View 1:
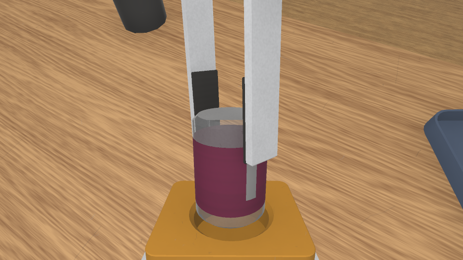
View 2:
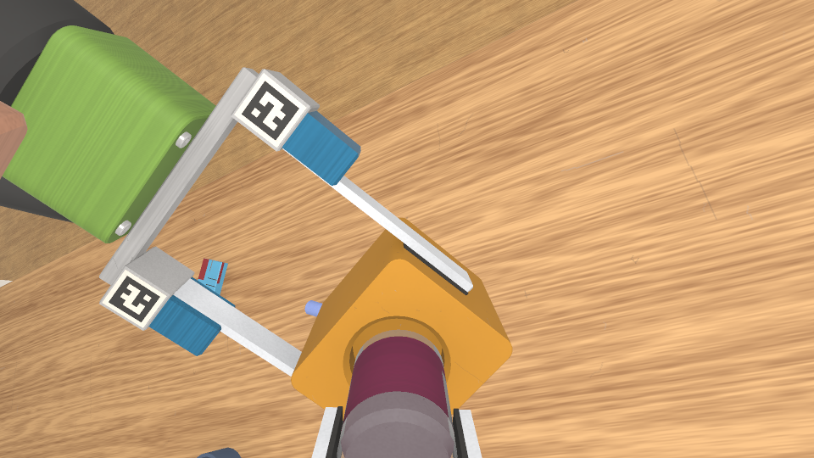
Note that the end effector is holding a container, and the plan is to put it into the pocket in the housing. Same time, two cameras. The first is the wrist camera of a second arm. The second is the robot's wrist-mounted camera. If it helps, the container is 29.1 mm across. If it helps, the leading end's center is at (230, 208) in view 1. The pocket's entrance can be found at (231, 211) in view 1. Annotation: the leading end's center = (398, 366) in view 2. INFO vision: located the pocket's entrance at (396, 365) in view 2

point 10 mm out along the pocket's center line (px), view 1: (231, 190)
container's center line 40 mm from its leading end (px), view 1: (230, 118)
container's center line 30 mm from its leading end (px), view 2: (397, 431)
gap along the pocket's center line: 0.7 mm
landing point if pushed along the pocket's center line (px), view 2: (398, 365)
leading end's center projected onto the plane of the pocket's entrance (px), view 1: (230, 210)
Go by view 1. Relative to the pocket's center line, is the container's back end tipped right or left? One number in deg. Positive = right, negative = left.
0
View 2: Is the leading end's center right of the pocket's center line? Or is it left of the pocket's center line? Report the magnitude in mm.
right, 0.7 mm
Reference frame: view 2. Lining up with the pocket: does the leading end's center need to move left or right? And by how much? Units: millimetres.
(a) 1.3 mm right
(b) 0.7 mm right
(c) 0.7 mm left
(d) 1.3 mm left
c
